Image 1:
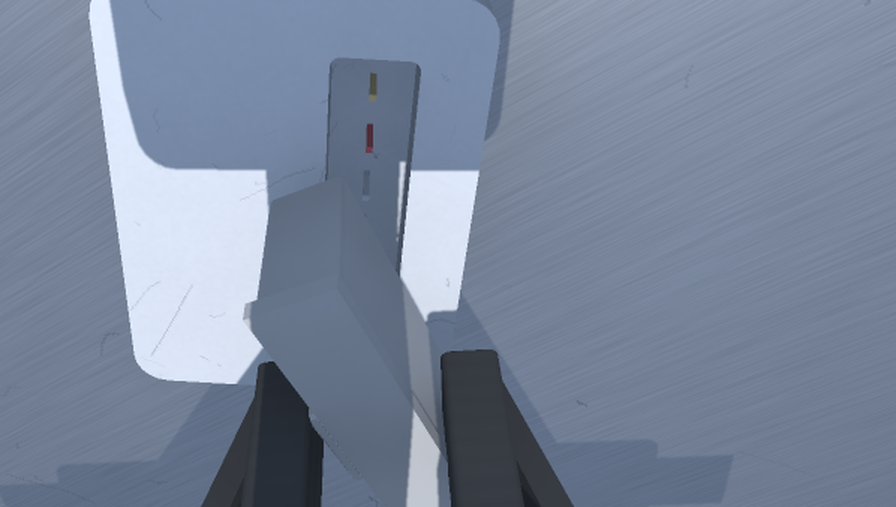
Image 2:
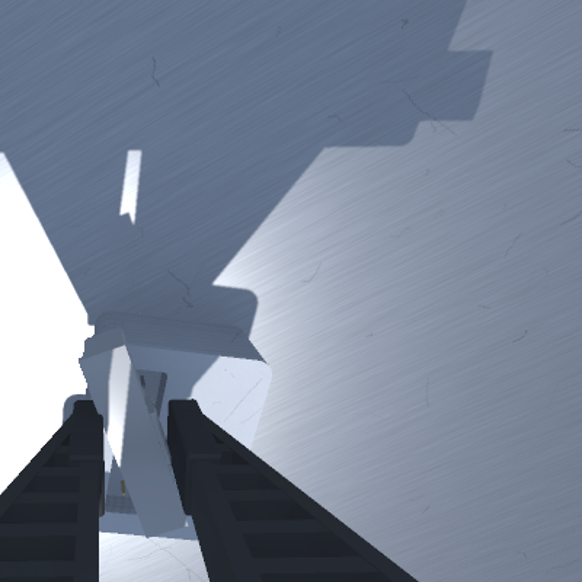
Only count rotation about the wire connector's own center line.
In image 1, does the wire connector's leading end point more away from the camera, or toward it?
away
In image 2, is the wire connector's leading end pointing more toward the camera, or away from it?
away
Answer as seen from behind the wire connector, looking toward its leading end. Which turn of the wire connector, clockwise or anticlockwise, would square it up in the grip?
clockwise
